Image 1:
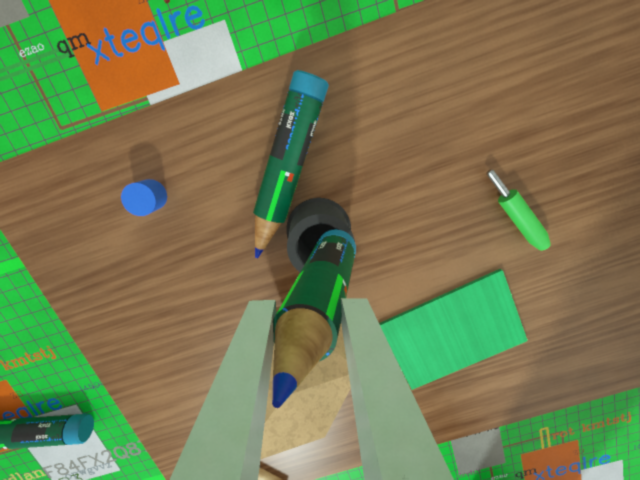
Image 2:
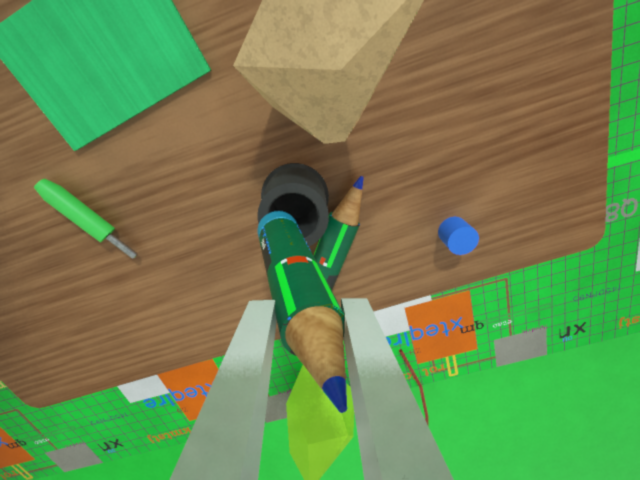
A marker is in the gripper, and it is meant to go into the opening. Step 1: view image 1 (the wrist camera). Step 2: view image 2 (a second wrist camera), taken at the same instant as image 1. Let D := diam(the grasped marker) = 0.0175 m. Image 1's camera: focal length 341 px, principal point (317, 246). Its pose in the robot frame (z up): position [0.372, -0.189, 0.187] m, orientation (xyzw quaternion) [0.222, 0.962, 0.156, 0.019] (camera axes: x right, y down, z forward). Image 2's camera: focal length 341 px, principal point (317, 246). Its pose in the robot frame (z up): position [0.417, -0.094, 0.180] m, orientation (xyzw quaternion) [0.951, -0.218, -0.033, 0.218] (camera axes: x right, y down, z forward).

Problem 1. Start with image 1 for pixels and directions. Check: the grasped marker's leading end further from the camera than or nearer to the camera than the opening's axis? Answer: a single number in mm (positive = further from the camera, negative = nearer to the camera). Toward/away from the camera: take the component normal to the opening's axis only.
-1.0
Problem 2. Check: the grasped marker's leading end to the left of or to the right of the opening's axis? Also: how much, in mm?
right, 7.1 mm
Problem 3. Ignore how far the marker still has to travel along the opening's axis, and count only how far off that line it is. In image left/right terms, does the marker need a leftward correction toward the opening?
Yes
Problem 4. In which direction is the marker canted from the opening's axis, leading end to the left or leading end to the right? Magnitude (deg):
right, 11.7°
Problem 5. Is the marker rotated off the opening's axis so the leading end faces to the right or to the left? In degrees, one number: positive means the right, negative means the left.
11.7
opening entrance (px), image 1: (321, 247)
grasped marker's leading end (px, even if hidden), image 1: (336, 247)
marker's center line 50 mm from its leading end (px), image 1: (317, 297)
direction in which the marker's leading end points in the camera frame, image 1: [0.17, -0.31, 0.93]
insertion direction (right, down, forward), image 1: [-0.03, -0.31, 0.95]
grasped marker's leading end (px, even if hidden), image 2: (277, 229)
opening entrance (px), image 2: (293, 217)
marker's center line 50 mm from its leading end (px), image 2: (298, 288)
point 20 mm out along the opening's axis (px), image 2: (291, 235)
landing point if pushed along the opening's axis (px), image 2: (278, 222)
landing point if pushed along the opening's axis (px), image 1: (335, 242)
